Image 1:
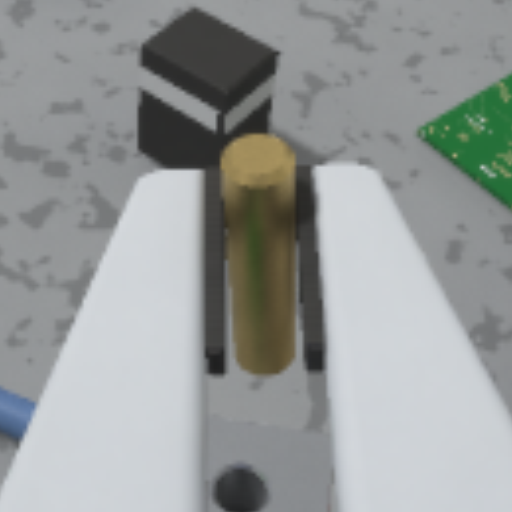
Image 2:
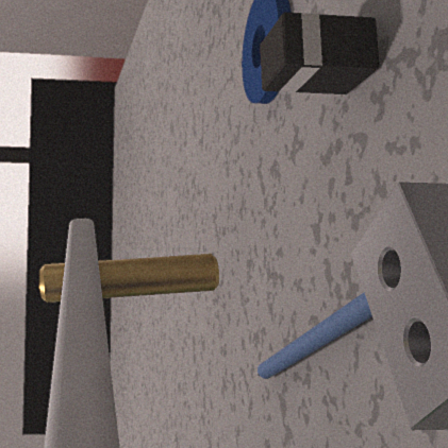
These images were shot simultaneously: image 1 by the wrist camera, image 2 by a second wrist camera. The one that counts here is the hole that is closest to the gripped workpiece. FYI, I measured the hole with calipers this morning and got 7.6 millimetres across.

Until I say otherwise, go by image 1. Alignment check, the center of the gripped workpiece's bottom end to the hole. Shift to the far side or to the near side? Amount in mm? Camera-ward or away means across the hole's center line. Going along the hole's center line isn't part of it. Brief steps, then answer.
Image 1: tip at (264, 355), hole at (241, 489)
Image 2: tip at (216, 271), hole at (388, 268)
Let g be the gap along the axis, d the offset away from image 1's camera, and s the offset to the right in image 1
s ≈ 0.3 mm
In image 1 it looks 15.9 mm out along the axis: 0.49 g + 0.87 d = 15.9
In image 2 it looks 30.1 mm out along the axis: 0.87 g + 0.28 d - 0.4 s = 30.1
Solving: g = 35.2 mm, d = -1.6 mm
Answer: 1.6 mm to the far side
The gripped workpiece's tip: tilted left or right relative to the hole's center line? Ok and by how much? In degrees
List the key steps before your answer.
Tip at (264, 355)
30 mm back along its center line: (258, 176)
If it were straight, that would be at (293, 176)
The difference has a component of 34.4 px left
At about 10.31 px/mm, that's 34.4 / 10.31 = 3.3 mm
Its rear end leans asin(3.3 / 30) = 6° that way, so its tip points right
Answer: 6° right
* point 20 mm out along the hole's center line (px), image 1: (252, 414)
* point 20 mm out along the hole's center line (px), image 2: (291, 267)
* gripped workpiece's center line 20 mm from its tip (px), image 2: (111, 278)
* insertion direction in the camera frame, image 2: [0.99, 0.02, 0.11]
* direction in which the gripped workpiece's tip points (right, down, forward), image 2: [1.00, -0.06, 0.04]
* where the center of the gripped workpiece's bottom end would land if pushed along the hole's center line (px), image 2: (391, 273)
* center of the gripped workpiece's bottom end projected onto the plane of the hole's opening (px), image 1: (242, 498)
